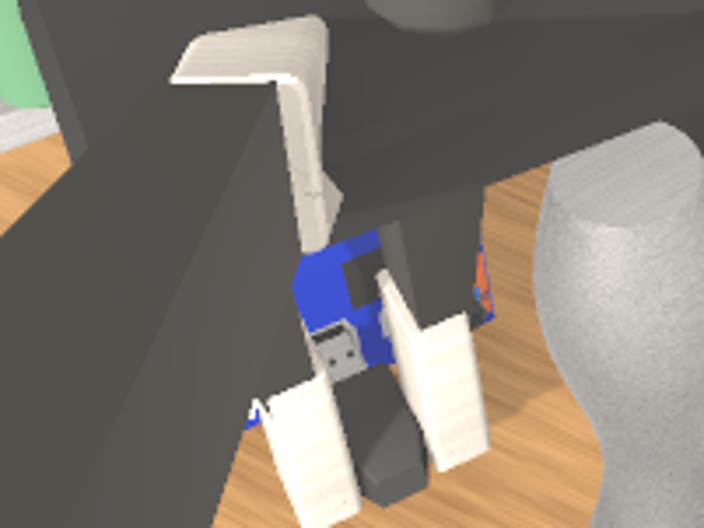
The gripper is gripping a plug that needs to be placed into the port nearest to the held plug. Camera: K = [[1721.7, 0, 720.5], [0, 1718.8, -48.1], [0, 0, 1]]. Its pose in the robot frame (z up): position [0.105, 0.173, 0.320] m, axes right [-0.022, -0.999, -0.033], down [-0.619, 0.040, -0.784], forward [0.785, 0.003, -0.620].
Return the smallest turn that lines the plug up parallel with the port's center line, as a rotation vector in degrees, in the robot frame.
[0, 0, 0]
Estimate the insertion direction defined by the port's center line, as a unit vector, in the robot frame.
[0.88, 0.48, 0.00]
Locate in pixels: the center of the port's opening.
[330, 342]
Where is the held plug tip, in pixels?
[334, 349]
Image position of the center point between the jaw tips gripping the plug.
[385, 458]
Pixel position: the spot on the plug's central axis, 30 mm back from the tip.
[391, 464]
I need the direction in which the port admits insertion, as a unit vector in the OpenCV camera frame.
[-0.50, -0.52, 0.69]
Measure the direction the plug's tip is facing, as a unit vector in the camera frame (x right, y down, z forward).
[-0.50, -0.52, 0.69]
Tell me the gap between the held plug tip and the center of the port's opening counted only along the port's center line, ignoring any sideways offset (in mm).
2.0 mm
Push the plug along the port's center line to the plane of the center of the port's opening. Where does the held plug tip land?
[330, 342]
